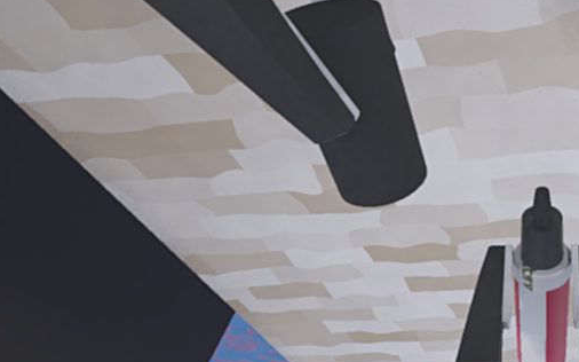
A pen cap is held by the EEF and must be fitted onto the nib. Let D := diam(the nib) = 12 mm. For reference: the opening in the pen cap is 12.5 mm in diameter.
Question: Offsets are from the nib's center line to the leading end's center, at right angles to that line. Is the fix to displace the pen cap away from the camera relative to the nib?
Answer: Yes
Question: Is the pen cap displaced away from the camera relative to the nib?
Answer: No
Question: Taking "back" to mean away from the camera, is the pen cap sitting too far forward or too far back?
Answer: too far forward
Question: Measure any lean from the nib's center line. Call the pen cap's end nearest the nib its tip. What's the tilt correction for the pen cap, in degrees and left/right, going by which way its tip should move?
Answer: 5° left
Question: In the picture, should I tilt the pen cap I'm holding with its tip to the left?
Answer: Yes
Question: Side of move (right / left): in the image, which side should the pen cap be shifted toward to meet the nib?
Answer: Right
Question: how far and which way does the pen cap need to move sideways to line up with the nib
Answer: 32.9 mm right
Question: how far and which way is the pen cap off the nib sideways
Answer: 32.9 mm left
